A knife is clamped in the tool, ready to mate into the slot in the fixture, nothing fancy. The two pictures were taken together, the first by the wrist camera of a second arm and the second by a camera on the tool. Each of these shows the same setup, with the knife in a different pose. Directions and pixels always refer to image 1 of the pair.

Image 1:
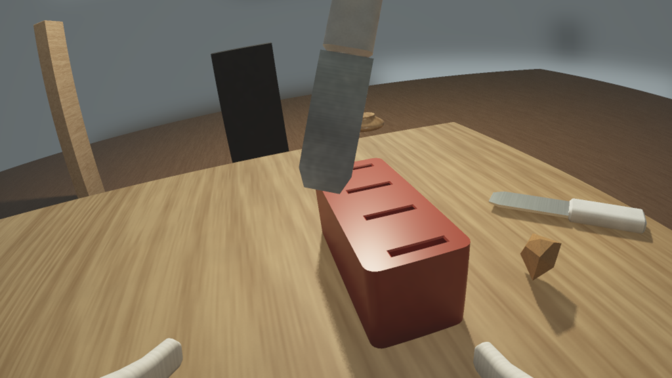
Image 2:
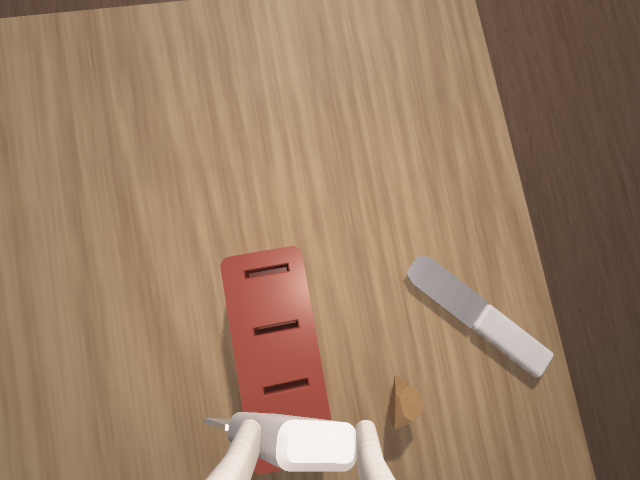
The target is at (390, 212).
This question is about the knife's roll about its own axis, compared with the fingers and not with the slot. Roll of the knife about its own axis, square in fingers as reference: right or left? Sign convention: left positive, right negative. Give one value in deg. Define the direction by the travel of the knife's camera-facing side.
3
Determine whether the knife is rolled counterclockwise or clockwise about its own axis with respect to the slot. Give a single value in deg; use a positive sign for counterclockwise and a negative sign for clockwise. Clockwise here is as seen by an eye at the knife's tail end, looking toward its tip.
-18
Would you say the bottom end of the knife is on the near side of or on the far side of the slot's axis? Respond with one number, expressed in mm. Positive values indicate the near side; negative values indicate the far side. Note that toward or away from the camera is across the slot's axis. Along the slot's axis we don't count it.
11.8
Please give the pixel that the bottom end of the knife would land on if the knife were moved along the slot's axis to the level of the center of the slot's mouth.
(327, 231)
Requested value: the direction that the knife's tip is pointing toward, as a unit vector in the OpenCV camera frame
[-0.18, 0.97, 0.16]

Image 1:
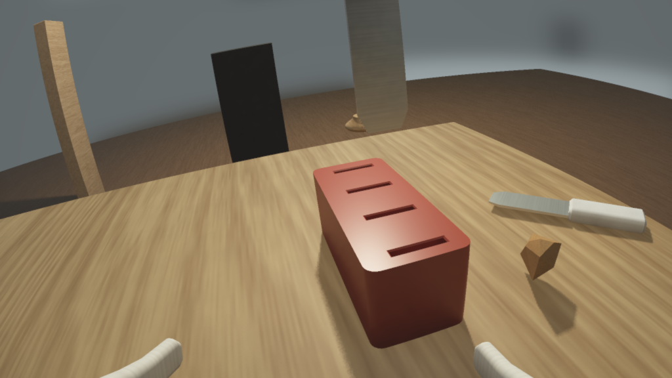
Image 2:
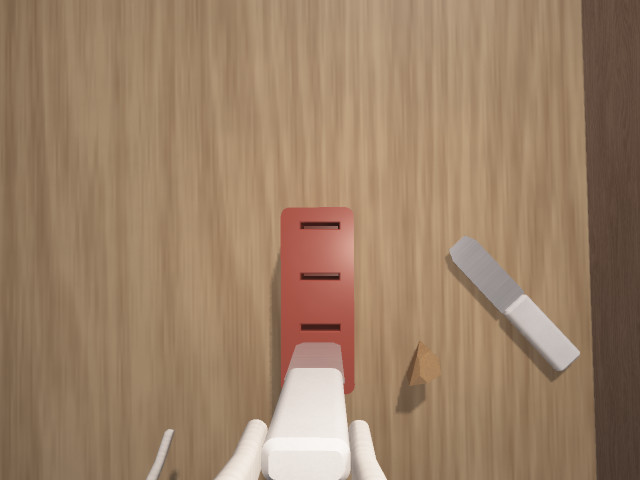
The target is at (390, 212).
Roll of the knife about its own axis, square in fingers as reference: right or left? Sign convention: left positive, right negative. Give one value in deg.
0
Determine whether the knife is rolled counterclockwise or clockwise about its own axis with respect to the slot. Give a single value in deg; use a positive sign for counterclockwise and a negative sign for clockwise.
0
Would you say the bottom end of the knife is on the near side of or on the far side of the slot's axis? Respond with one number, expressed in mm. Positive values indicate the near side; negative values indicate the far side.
0.0
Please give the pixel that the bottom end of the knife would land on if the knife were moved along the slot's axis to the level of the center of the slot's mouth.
(390, 212)
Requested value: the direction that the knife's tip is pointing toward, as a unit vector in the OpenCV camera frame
[0.12, 0.91, 0.40]

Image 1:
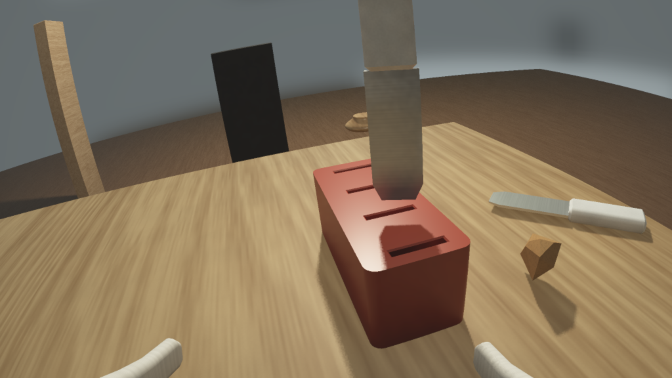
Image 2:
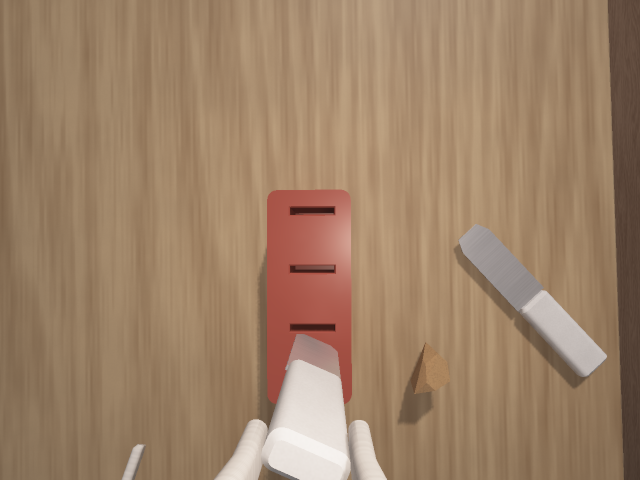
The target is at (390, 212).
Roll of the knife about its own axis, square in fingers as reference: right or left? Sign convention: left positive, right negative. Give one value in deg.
24
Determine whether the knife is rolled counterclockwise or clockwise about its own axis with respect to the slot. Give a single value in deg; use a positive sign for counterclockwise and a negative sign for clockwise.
-24
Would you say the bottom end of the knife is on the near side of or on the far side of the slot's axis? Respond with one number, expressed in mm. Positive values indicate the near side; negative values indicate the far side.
3.6
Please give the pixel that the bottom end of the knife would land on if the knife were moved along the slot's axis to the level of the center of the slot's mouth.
(399, 215)
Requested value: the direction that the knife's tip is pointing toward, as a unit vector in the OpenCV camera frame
[0.11, 0.90, 0.41]

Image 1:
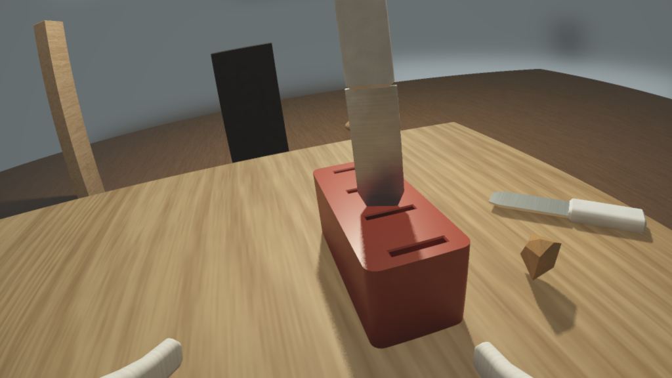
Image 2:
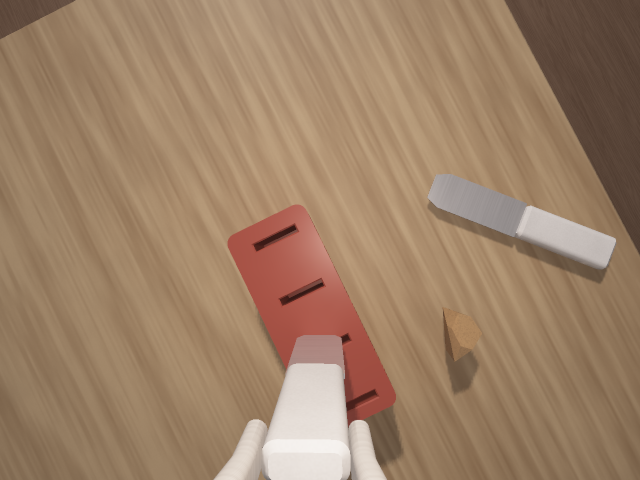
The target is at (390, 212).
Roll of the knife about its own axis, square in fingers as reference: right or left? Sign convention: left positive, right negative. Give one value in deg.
0
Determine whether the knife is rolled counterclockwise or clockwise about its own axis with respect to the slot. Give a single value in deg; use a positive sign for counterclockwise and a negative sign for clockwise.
-26
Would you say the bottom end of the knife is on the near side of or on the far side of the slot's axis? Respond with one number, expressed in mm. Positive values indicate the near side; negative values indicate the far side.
-7.1
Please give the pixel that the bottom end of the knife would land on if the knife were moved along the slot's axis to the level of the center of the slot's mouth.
(382, 206)
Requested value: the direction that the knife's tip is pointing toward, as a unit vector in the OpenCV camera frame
[0.13, 0.89, 0.44]

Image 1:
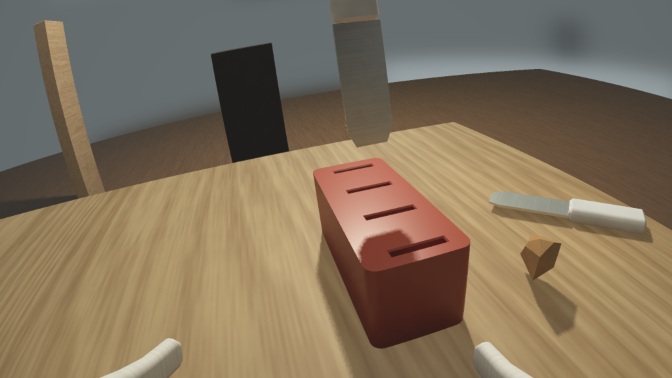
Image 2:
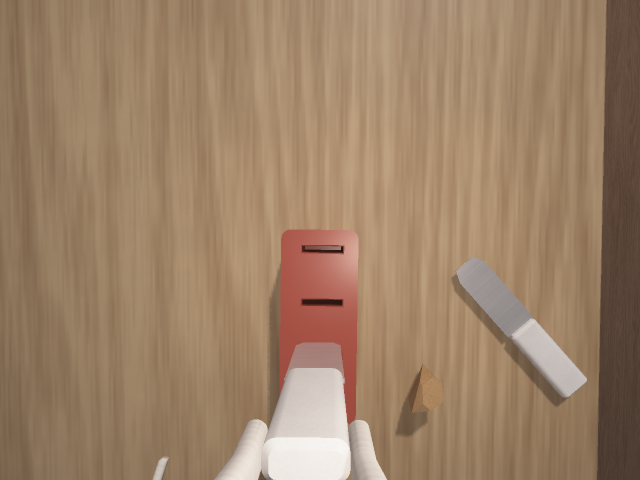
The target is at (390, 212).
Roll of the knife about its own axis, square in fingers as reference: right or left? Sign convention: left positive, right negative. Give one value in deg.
0
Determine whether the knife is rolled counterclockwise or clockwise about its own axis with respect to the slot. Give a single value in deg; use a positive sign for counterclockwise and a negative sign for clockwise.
1
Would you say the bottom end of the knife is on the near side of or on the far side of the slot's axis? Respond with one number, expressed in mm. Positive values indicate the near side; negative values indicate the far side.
-15.3
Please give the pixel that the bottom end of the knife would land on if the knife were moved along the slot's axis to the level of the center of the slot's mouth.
(376, 199)
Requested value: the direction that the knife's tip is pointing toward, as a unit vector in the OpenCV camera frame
[0.14, 0.92, 0.36]

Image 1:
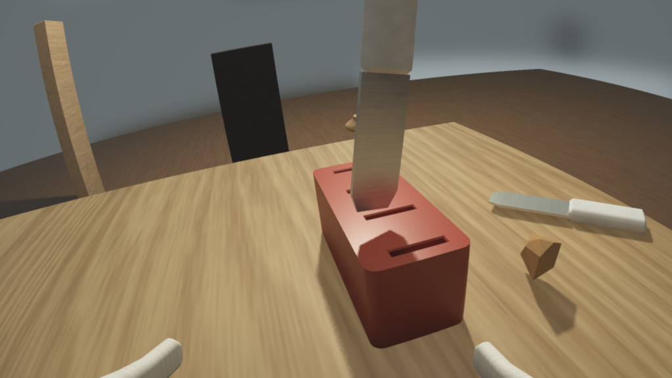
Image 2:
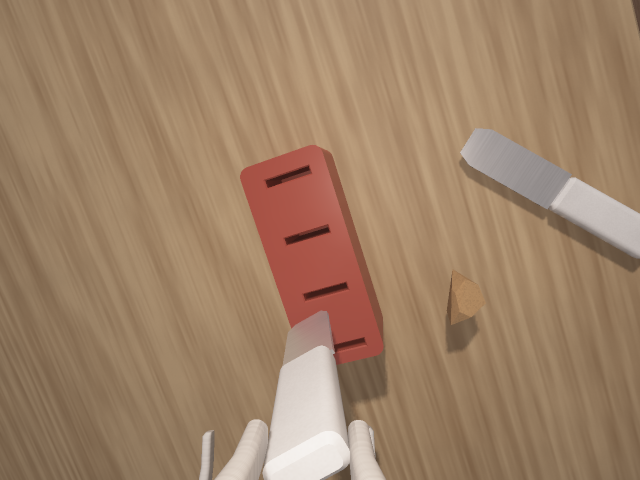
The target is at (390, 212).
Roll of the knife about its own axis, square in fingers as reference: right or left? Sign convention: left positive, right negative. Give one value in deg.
-29
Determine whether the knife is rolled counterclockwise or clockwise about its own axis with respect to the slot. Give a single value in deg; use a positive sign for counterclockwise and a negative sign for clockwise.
12
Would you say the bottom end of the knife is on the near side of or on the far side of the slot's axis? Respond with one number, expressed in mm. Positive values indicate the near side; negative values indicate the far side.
12.1
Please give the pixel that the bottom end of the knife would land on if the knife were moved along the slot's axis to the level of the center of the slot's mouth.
(374, 226)
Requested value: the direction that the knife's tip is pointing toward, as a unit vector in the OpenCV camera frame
[-0.06, 0.93, 0.36]
